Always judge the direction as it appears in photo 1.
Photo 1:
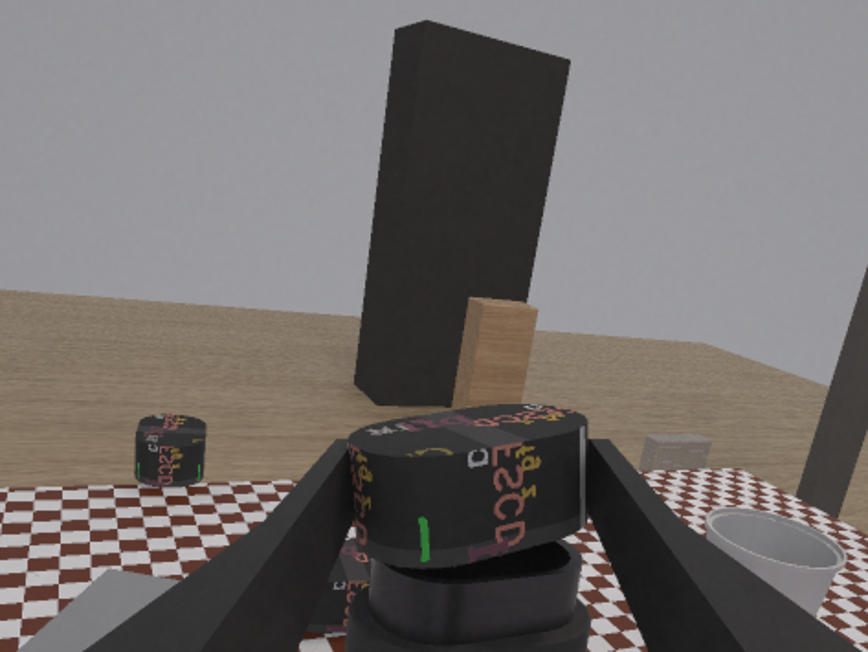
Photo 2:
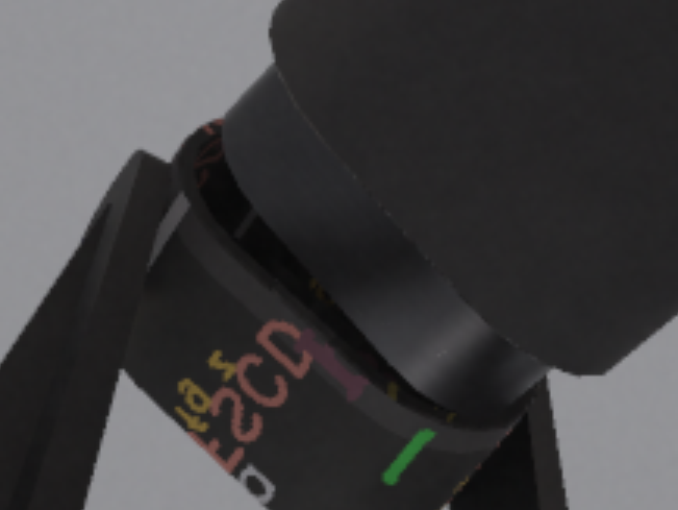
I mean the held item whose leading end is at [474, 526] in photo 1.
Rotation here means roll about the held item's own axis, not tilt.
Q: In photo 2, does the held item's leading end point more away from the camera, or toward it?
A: toward

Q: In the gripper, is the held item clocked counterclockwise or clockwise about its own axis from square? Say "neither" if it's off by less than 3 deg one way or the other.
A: counterclockwise
